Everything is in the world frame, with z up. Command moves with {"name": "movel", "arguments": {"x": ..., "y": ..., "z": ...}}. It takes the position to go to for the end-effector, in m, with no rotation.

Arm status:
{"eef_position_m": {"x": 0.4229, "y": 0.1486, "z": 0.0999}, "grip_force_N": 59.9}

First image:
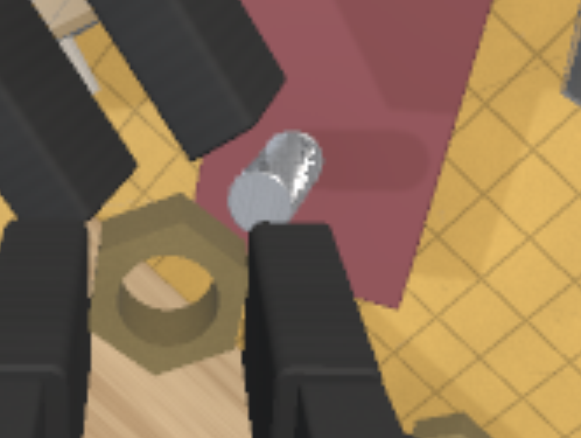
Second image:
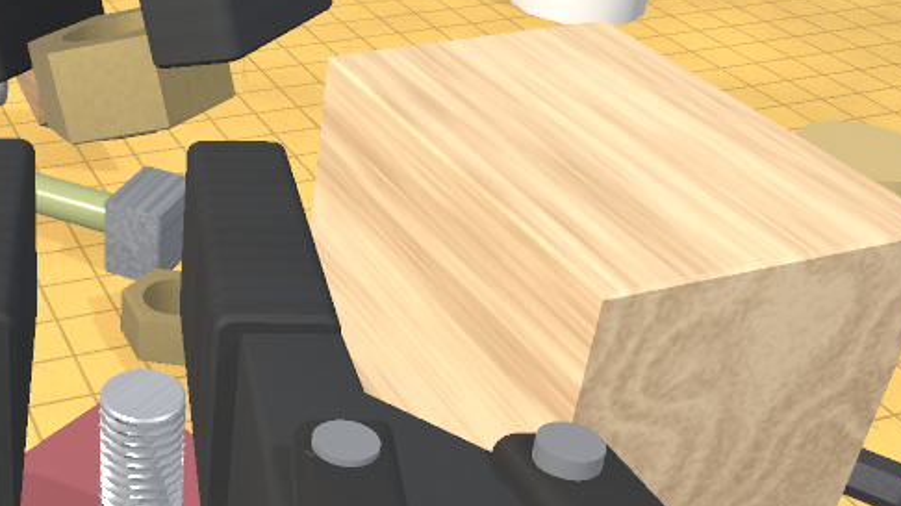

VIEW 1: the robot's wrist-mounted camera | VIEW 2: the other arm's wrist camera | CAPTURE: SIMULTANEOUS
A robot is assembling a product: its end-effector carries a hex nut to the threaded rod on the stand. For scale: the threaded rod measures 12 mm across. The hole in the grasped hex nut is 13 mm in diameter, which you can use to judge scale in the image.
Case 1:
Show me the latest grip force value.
59.9 N
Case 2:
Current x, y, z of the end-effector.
{"x": 0.4229, "y": 0.1486, "z": 0.0999}
